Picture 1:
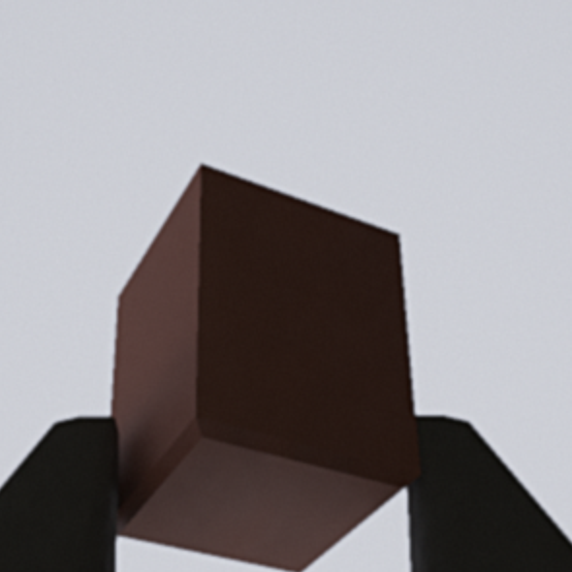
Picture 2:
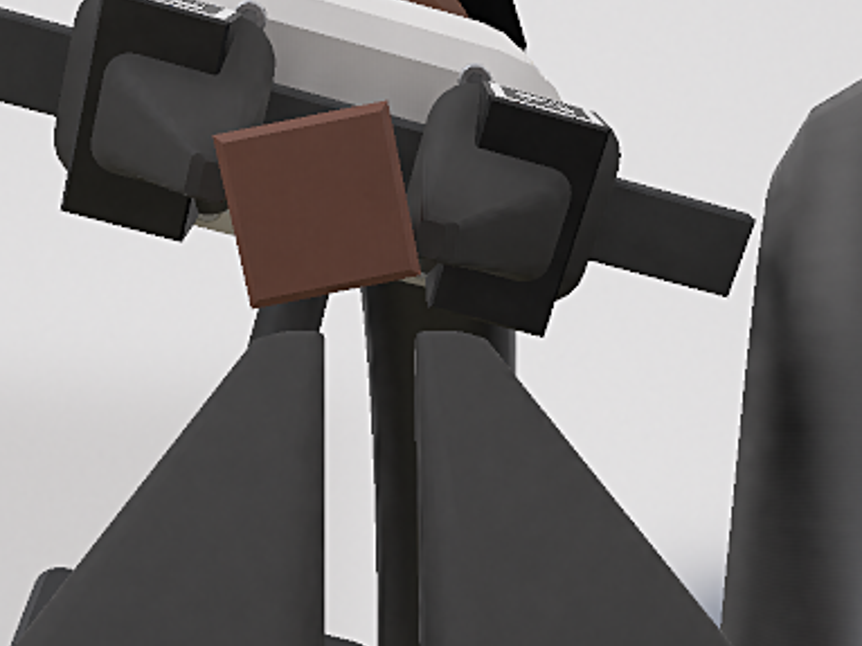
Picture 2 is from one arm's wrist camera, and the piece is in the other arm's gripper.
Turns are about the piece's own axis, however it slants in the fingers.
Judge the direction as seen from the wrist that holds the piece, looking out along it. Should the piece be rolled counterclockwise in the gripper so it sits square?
yes
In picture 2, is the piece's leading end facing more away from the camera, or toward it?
toward
